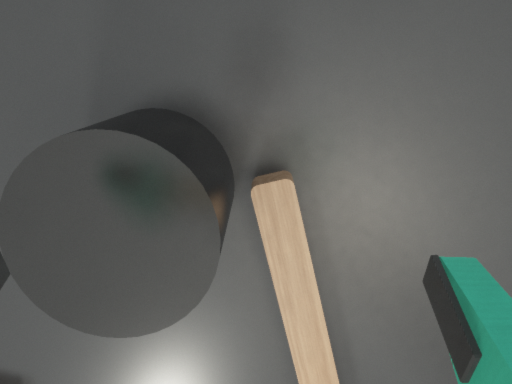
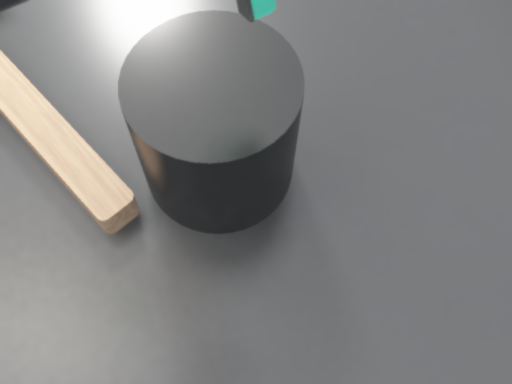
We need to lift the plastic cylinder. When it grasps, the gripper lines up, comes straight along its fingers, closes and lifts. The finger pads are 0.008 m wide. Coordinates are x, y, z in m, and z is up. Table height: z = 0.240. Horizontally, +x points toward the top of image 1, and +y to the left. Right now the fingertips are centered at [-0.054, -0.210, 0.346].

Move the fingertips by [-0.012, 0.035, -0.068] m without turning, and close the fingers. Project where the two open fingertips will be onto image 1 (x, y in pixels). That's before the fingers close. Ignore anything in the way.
[19, 210] and [261, 214]

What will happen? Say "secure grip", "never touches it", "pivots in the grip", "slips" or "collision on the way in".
secure grip
